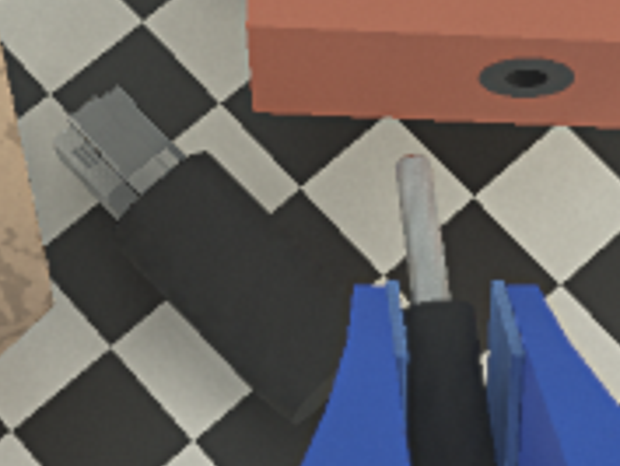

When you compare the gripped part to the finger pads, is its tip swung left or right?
Left
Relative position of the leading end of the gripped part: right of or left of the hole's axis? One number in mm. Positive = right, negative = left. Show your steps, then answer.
Tip at (412, 159), hole at (526, 78)
Gap along the axis ≈ 8.6 mm
Pushed straight in, it lands at (414, 87)
Its miss has a component of 112.2 px left
Scale that way ≈ 9.1 px/mm
Offset = 112.2 / 9.1 = 12.3 mm
Answer: -12.3
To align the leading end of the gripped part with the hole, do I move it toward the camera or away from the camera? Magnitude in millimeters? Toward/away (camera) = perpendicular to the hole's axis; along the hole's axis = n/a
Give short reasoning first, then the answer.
Tip at (412, 159), hole at (526, 78)
Gap along the axis ≈ 8.6 mm
Pushed straight in, it lands at (414, 87)
Its miss has a component of 9.7 px away from the camera
Scale that way ≈ 3.75 px/mm
Offset = 9.7 / 3.75 = 2.6 mm
Answer: 2.6 mm toward
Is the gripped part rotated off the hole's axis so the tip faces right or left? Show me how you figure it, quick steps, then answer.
Tip at (412, 159)
30 mm back along its center line: (447, 423)
If it were straight, that would be at (405, 428)
The difference has a component of 43.0 px right
At about 9.7 px/mm, that's 43.0 / 9.7 = 4.4 mm
Its rear end leans asin(4.4 / 30) = 8° that way, so its tip points left
Answer: Left
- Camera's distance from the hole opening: 16.3 cm
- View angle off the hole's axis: 66°
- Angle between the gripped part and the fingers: 47°
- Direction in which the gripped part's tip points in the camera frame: [-0.10, -0.93, 0.36]
